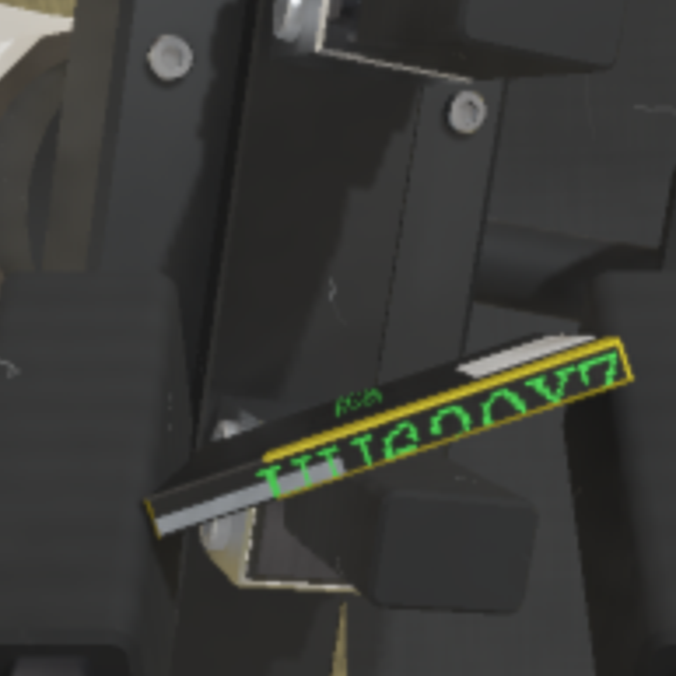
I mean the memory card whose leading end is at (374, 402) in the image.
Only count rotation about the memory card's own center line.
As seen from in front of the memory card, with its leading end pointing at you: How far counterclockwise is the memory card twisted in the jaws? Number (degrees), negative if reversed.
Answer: -19

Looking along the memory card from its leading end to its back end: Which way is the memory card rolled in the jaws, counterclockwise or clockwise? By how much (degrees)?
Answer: 19° clockwise

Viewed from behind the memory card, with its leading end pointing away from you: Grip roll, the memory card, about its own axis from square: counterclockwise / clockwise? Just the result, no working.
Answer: counterclockwise
